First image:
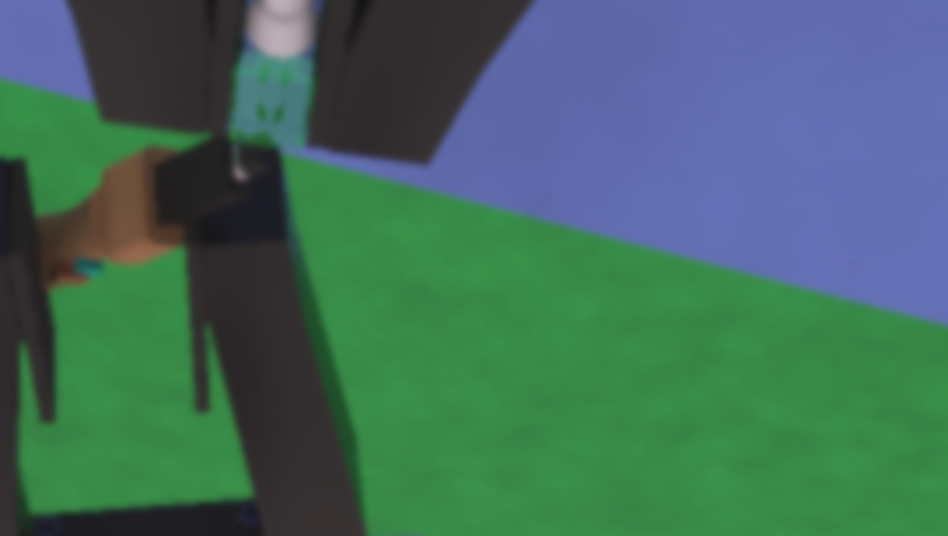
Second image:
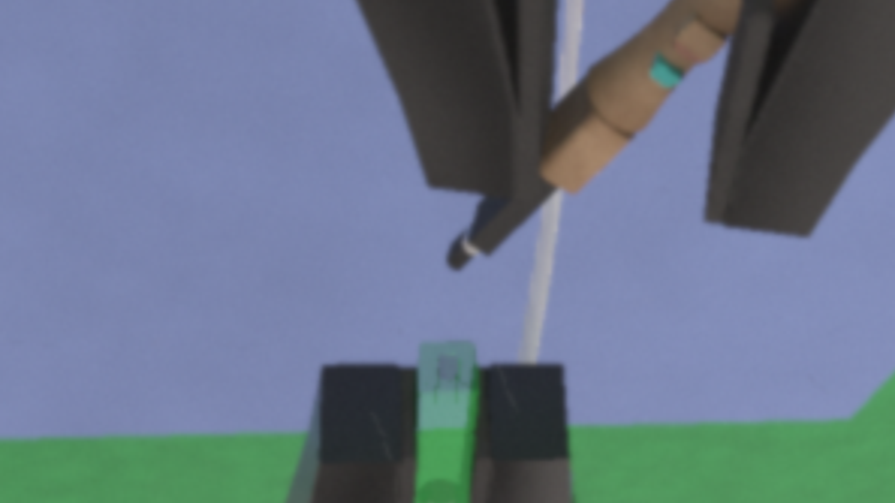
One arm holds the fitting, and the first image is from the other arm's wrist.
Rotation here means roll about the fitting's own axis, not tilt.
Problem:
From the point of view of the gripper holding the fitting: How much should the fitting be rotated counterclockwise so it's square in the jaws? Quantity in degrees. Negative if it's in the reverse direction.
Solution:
0.3
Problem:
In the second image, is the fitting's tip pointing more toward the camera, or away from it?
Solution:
away
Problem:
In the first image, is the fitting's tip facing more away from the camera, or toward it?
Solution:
toward
